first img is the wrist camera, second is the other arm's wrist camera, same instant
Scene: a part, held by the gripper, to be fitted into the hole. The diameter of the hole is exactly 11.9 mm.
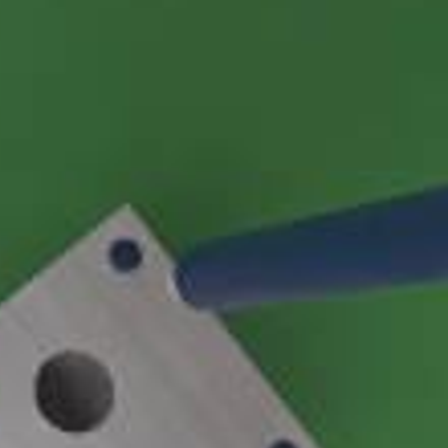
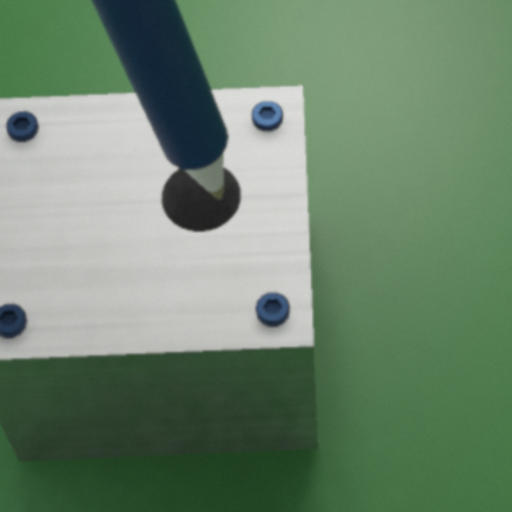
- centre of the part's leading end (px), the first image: (164, 285)
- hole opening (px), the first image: (74, 392)
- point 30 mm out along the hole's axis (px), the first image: (136, 354)
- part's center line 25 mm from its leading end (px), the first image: (243, 270)
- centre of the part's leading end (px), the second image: (219, 196)
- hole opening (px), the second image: (201, 196)
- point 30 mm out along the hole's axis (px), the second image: (183, 85)
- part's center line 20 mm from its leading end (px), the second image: (183, 113)
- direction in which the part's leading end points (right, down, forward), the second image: [0.18, 0.55, 0.81]
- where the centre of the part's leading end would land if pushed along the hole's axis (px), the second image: (229, 269)
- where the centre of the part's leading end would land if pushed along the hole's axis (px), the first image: (117, 318)
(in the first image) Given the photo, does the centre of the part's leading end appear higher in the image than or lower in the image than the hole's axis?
higher
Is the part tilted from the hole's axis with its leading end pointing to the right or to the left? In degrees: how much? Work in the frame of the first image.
4 deg left
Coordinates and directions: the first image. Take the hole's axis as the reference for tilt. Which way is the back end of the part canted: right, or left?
It's canted right.
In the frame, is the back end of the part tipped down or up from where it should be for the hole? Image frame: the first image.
down
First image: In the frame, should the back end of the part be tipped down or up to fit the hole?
up
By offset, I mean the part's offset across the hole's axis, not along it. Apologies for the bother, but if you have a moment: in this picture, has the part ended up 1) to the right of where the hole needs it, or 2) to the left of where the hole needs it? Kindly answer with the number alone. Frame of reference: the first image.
1
